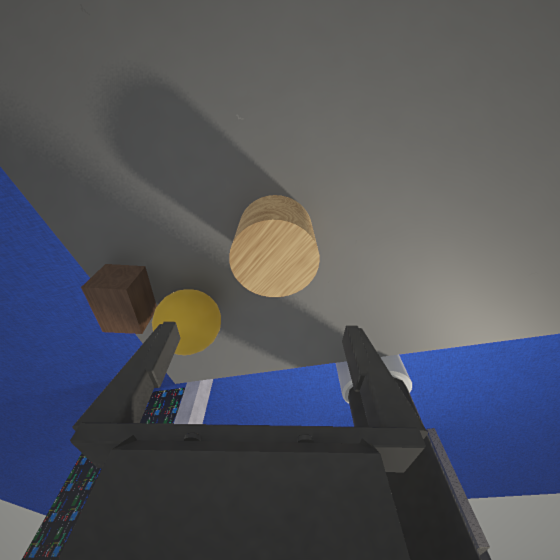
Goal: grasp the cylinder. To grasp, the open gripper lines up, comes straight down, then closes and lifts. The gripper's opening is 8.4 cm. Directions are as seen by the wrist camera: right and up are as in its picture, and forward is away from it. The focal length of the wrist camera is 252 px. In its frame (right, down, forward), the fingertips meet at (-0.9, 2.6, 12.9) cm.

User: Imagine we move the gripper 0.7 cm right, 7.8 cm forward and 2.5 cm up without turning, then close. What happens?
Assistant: It slips out as the fingers close.

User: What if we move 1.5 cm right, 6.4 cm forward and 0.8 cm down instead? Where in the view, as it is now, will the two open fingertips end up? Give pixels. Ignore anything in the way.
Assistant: (232, 324) and (341, 326)

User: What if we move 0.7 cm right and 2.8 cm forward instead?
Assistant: (208, 321) and (343, 324)
